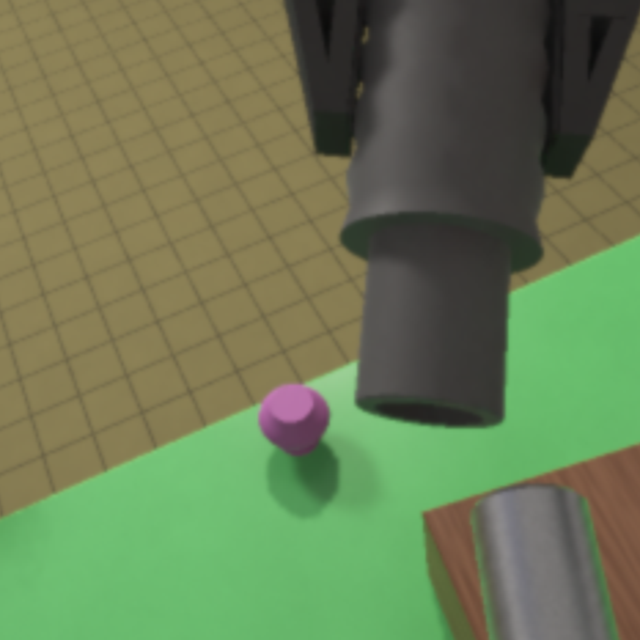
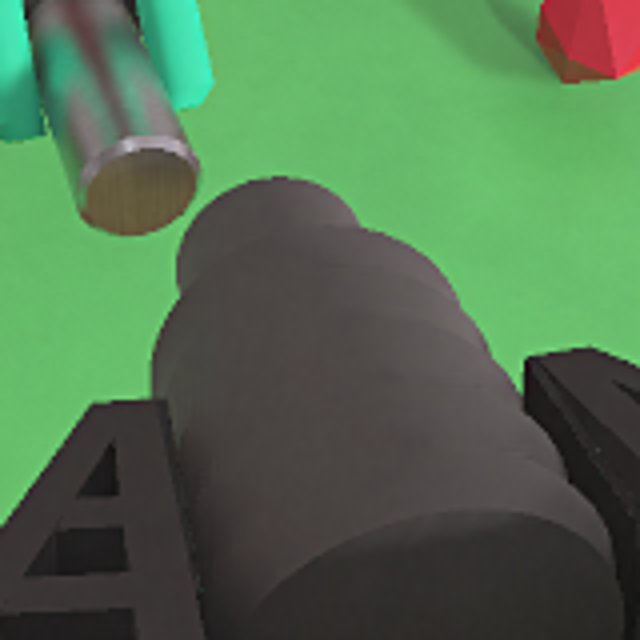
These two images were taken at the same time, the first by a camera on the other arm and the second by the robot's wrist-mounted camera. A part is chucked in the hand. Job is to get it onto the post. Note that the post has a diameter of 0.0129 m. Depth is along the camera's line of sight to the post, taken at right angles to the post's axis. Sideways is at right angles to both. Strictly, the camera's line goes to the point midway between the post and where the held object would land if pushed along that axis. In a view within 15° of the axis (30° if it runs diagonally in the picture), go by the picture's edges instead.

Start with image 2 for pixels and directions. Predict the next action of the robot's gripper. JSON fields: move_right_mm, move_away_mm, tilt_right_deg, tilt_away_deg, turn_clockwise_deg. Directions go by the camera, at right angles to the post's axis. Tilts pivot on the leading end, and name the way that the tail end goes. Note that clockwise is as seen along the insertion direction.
{"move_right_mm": -8.5, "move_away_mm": -4.5, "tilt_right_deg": 3, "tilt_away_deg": 19, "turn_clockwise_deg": 0}
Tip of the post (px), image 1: (527, 502)
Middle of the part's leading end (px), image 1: (427, 413)
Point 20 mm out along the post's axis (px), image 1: (497, 345)
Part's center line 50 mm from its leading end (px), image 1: (452, 52)
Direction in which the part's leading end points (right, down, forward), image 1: [-0.14, 0.91, -0.39]
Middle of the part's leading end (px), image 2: (271, 263)
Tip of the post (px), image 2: (141, 193)
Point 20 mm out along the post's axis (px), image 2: (197, 328)
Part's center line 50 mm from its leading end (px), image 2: (389, 576)
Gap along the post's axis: 11.8 mm
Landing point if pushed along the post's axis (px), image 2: (234, 188)
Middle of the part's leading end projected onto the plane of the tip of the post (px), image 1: (441, 510)
